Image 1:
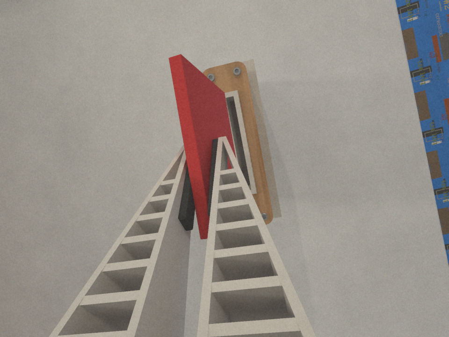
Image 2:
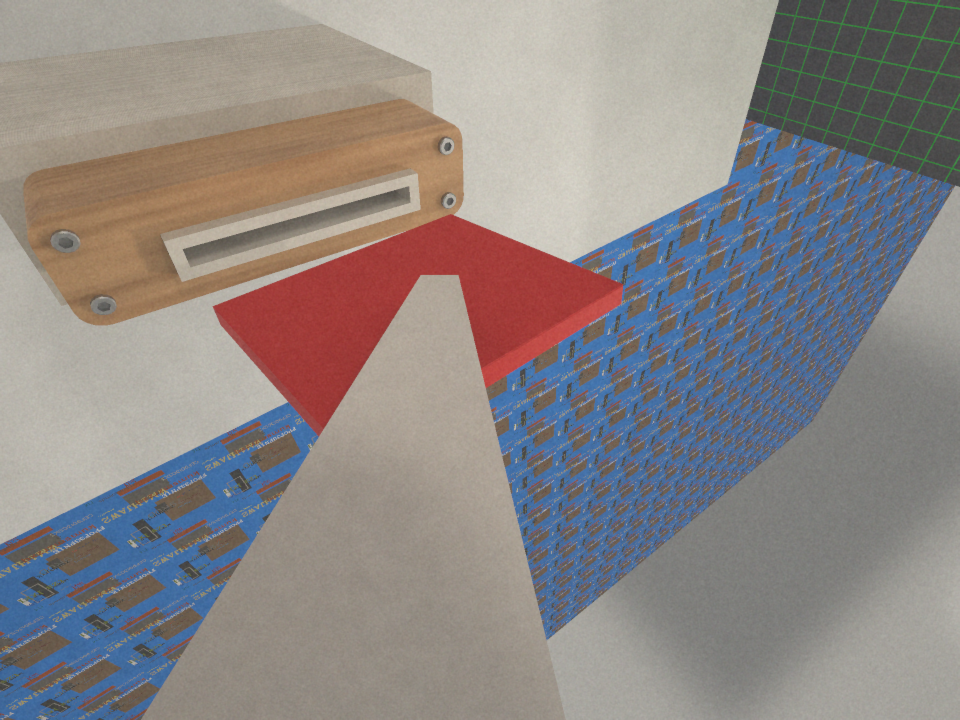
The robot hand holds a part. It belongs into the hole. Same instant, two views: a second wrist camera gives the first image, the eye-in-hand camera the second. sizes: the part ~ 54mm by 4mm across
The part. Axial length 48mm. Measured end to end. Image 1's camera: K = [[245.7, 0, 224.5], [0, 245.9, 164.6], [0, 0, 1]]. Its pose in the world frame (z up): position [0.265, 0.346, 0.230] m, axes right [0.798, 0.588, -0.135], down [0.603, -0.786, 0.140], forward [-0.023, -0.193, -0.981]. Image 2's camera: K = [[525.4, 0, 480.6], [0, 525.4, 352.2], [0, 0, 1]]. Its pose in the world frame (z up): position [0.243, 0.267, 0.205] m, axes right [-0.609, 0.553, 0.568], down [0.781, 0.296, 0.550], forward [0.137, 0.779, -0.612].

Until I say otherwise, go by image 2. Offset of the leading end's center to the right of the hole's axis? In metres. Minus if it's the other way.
-0.0005
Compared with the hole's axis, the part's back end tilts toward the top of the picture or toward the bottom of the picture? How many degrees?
up, 6.4°
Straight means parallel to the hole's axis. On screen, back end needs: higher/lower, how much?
Lower, 6.4°
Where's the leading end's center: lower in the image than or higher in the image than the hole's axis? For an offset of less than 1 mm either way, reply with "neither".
higher
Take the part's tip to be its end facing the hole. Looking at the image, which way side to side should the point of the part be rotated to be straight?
Right
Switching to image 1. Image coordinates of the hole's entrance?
x=238, y=144
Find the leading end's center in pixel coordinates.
x=230, y=149
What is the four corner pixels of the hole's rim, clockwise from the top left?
x=225, y=97, x=233, y=96, x=251, y=189, x=243, y=190
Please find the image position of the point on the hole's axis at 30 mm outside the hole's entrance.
x=233, y=148
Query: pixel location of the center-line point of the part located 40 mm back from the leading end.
x=200, y=148
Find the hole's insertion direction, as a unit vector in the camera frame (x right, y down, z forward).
[0.13, -0.14, 0.98]
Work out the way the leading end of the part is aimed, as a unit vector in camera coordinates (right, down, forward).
[0.26, -0.05, 0.96]
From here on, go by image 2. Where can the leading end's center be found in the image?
x=348, y=262
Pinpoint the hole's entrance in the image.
x=308, y=223
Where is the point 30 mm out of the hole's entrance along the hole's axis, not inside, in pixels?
x=363, y=282
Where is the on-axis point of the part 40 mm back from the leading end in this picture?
x=473, y=341
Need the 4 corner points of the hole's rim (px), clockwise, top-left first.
x=182, y=249, x=409, y=186, x=410, y=202, x=190, y=267
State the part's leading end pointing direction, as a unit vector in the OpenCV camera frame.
[-0.65, -0.42, 0.63]
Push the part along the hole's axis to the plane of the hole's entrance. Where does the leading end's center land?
x=304, y=216
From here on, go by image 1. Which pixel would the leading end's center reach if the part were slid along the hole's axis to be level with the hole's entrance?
x=235, y=146
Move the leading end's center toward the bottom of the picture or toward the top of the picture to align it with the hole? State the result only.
up
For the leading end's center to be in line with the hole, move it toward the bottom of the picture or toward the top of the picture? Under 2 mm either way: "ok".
ok
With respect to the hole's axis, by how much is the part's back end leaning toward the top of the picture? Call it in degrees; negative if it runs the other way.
5.0
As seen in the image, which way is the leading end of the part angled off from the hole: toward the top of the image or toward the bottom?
bottom
